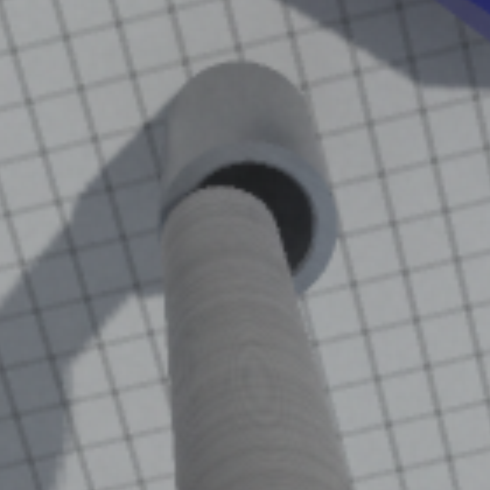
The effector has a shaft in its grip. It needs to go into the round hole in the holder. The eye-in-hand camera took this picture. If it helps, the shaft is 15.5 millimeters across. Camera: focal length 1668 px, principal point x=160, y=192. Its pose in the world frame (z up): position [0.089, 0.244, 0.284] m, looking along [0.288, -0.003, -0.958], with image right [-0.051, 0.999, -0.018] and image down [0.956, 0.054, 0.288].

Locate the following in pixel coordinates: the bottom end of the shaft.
x=220, y=243
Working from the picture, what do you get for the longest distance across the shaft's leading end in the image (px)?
119 px
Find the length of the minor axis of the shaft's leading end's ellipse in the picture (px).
112 px
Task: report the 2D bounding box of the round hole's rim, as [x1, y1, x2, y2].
[182, 164, 313, 288]
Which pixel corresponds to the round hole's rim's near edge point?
x=243, y=164
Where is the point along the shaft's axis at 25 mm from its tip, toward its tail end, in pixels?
x=231, y=311
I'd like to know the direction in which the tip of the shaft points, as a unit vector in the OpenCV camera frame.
[-0.02, -0.29, 0.96]
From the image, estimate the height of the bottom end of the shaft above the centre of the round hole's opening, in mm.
4.4 mm
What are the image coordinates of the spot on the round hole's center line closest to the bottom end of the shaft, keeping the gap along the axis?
x=249, y=238
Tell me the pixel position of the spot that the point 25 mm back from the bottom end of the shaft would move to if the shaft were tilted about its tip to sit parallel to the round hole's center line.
x=223, y=311
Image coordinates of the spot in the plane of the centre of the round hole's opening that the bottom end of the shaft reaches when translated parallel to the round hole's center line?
x=219, y=232
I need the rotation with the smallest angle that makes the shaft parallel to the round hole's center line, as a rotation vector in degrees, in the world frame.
[2, 0, 0]
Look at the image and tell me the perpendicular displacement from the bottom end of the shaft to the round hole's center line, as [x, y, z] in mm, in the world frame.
[-0.9, 3.7, 0.0]
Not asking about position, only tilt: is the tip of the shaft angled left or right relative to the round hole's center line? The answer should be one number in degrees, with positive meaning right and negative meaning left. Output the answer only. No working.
-2
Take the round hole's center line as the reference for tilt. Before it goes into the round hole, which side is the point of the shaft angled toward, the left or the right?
It's angled toward the left.
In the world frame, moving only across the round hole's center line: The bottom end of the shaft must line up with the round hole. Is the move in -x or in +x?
-x
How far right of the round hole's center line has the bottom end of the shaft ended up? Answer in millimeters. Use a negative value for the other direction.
-3.8
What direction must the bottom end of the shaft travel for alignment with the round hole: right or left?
right
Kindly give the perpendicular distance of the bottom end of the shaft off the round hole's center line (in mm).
3.9 mm
